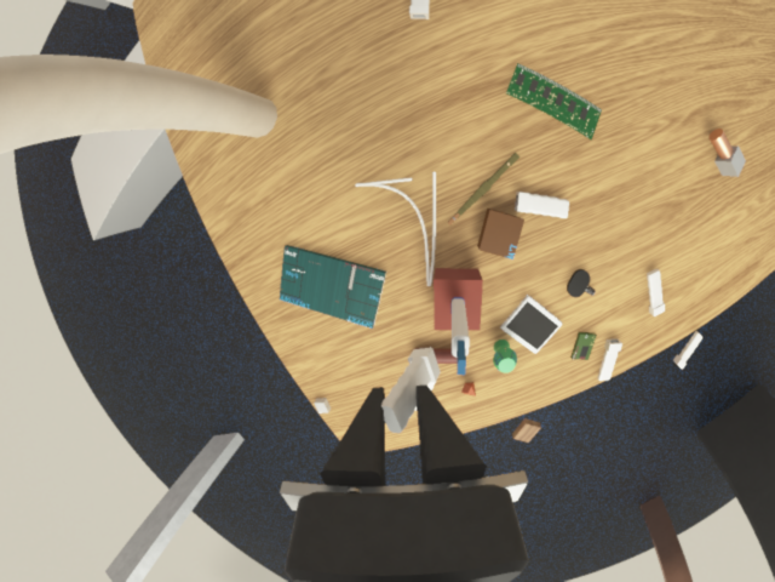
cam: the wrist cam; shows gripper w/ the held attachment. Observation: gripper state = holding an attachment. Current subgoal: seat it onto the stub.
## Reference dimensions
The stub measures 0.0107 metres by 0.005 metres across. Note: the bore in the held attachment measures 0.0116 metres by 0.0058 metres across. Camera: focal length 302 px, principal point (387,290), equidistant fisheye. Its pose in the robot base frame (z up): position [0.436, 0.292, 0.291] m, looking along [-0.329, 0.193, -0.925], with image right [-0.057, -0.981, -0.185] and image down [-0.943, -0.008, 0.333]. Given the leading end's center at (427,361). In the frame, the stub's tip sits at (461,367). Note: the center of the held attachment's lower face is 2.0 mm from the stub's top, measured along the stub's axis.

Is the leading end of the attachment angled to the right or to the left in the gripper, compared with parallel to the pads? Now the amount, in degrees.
Right, 25°
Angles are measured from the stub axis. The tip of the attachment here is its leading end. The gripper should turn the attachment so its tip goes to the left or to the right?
So the tip goes to the left.
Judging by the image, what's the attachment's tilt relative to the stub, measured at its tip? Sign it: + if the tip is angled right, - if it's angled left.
15°
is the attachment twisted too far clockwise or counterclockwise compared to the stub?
counterclockwise
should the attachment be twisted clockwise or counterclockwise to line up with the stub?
clockwise
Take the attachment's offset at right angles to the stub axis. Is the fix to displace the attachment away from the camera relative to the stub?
Yes
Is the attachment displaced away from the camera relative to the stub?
No
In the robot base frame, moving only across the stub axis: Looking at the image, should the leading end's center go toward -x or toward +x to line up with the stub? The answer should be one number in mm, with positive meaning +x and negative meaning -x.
-5.4
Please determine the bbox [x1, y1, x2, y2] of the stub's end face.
[457, 360, 466, 375]
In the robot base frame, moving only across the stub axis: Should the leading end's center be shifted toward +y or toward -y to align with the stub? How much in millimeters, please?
-y, 21.0 mm
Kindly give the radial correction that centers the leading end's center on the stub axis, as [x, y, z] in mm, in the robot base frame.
[-5.4, -21.0, 0.0]
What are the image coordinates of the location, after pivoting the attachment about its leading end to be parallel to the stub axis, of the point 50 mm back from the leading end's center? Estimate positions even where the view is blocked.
(418,419)
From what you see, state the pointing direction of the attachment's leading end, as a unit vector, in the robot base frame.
[0.03, -0.25, -0.97]
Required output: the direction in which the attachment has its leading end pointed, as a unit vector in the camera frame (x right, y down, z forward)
[0.42, -0.35, 0.83]
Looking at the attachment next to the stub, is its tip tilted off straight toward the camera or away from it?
Its tip is tilted off toward the camera.
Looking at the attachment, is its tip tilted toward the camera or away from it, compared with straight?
toward
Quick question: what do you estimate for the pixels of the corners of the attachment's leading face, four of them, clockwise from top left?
(413,349), (432,347), (440,372), (422,374)
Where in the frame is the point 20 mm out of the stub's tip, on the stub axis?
(462,387)
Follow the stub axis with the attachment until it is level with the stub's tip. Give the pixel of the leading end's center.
(427,359)
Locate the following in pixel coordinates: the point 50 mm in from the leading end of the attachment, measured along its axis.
(392,417)
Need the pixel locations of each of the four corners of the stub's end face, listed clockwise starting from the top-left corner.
(458,360), (466,360), (465,375), (457,374)
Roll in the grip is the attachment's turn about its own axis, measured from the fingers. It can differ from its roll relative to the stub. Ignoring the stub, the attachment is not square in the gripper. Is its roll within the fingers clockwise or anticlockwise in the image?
Anticlockwise
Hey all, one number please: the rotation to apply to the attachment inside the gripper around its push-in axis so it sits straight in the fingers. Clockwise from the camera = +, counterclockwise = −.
18°
